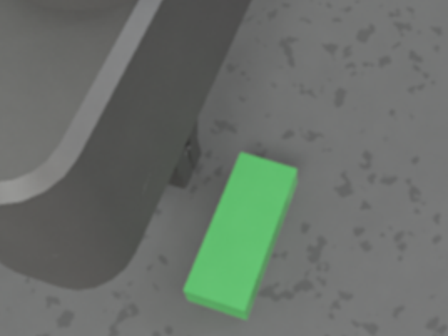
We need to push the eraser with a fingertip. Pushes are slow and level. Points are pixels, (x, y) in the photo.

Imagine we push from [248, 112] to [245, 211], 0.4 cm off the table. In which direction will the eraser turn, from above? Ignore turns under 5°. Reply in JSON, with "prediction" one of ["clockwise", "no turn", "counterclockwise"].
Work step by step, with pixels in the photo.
In the photo, it goes mostly down.
The center of mass is at [243, 233].
The push's line passes through the center of mass.
Pushing down, through the center of mass, slides it with almost no turn.
Answer: {"prediction": "no turn"}
